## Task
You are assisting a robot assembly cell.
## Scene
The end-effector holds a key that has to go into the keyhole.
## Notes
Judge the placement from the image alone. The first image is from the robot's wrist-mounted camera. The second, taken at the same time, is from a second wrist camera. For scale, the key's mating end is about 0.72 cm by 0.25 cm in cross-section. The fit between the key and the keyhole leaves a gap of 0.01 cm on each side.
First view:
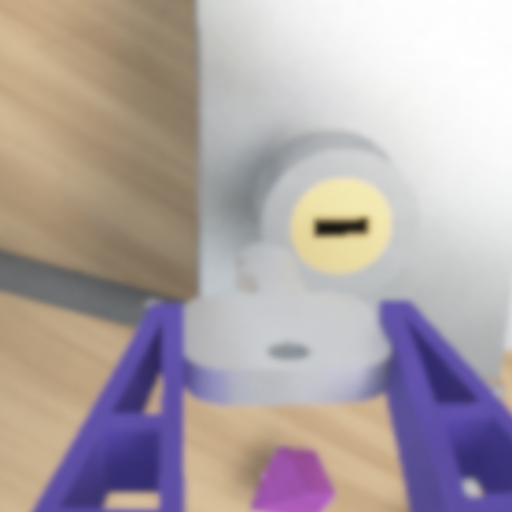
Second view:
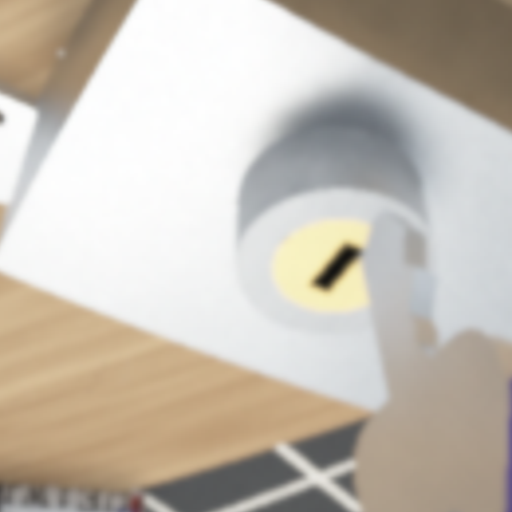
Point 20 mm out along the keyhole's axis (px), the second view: (353, 420)
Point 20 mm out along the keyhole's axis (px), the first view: (369, 288)
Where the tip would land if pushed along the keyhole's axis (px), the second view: (382, 189)
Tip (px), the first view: (259, 253)
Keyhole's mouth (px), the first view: (341, 226)
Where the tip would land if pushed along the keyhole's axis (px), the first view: (256, 240)
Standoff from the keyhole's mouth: 5 mm

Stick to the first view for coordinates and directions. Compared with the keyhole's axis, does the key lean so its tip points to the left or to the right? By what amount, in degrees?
Left, 1 degree
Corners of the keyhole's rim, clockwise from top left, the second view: (344, 239), (367, 249), (328, 294), (306, 285)
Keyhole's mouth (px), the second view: (336, 267)
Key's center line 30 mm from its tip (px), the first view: (283, 349)
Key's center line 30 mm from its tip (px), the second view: (456, 492)
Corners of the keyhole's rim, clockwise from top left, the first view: (313, 217), (370, 216), (369, 236), (312, 237)
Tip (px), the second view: (387, 220)

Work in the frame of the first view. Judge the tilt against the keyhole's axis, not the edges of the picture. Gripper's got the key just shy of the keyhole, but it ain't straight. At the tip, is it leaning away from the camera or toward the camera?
Away

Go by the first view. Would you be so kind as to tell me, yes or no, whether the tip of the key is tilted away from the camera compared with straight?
Yes

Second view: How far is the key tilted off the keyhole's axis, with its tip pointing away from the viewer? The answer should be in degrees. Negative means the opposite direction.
-2

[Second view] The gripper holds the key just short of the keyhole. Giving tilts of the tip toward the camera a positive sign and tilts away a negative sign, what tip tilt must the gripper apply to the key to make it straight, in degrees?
-2°
